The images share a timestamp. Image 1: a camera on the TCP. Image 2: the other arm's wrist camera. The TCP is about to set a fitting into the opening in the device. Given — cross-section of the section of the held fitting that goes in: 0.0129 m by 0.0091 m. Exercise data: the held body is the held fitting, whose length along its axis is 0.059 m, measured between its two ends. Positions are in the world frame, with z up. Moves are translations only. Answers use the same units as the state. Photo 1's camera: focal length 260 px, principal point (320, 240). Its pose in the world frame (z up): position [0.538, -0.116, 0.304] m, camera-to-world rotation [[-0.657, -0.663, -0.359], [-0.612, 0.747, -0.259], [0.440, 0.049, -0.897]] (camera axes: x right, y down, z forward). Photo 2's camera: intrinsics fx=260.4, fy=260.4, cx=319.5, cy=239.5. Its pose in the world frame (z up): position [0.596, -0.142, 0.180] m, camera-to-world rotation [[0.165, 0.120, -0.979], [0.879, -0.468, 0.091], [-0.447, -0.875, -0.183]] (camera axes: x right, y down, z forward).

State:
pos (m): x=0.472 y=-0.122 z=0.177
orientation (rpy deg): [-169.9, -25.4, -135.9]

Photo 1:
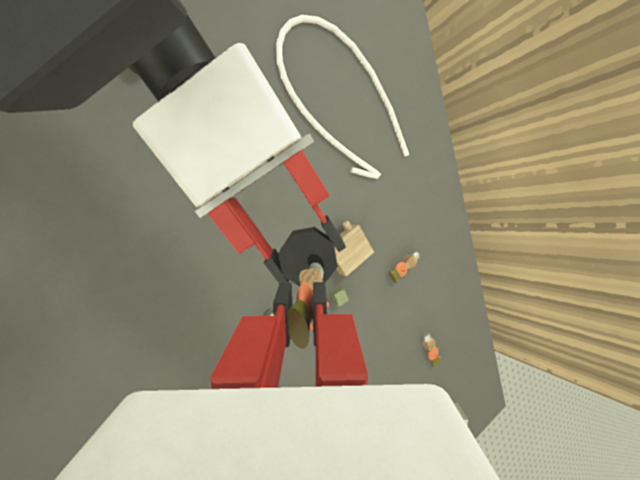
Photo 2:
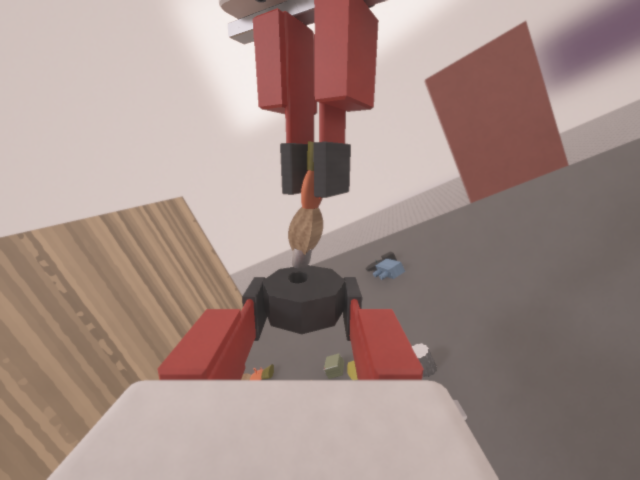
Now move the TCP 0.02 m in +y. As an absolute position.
x=0.472 y=-0.102 z=0.177
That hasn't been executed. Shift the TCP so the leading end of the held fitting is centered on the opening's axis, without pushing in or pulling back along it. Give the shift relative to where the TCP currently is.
x=0.003 y=-0.001 z=0.000
